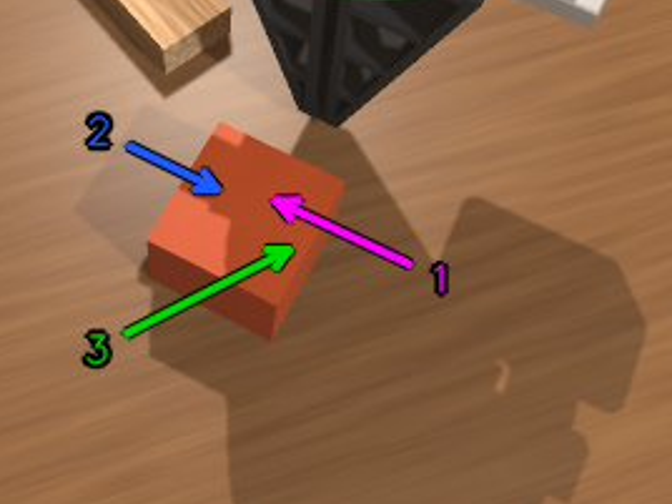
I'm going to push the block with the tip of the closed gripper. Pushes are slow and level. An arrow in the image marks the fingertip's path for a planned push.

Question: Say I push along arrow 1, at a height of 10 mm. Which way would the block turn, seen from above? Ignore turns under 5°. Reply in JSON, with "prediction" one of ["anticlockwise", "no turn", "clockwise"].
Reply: {"prediction": "anticlockwise"}
